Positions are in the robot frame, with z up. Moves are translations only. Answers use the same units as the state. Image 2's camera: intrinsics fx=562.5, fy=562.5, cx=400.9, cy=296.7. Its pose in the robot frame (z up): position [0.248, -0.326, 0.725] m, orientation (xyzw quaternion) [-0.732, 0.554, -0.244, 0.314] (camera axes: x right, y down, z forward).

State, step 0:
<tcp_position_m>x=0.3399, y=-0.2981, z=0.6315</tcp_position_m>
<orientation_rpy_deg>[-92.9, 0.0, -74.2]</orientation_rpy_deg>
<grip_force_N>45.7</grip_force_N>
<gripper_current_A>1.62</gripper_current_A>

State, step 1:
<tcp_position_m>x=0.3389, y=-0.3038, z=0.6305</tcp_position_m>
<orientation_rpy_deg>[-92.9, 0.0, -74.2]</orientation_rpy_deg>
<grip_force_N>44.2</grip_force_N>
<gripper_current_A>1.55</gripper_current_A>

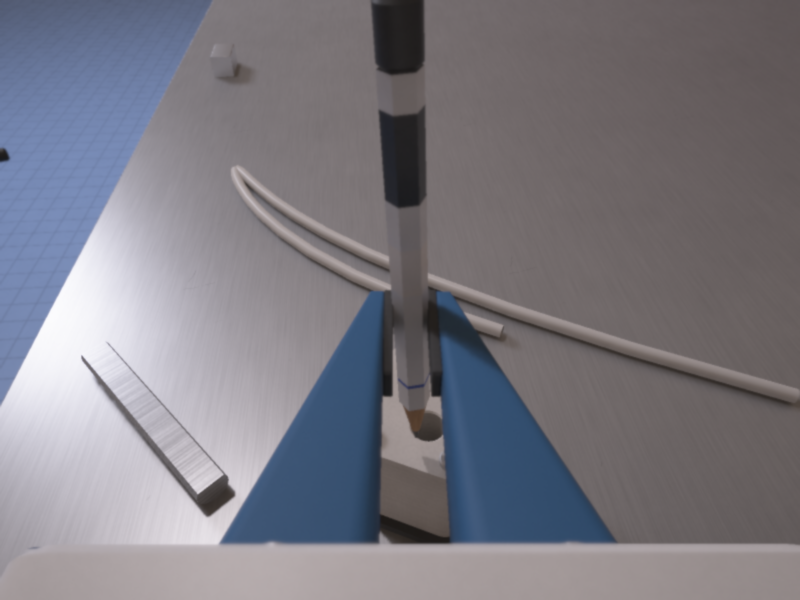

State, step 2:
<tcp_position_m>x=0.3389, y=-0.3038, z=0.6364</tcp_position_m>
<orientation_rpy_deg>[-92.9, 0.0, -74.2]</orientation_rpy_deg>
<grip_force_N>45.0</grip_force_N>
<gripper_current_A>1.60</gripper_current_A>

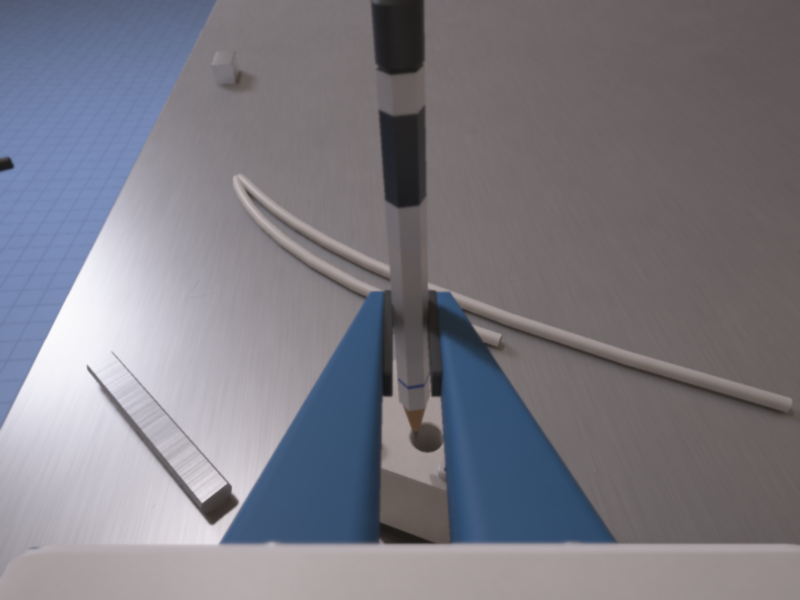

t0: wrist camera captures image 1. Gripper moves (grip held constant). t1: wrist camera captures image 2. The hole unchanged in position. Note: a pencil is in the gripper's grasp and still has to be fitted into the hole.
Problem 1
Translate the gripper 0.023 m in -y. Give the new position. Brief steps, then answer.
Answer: Now at x=0.3389, y=-0.3038, z=0.6364
Move by x=0.0000, y=-0.0230, z=0.0000
x: 0.3389 + 0.0000 = 0.3389
y: -0.3038 - 0.0230 = -0.3268
z: 0.6364 + 0.0000 = 0.6364
=> x=0.3389, y=-0.3268, z=0.6364
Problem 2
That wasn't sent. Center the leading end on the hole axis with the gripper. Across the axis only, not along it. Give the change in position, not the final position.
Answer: x=0.0088, y=-0.0016, z=0.0000
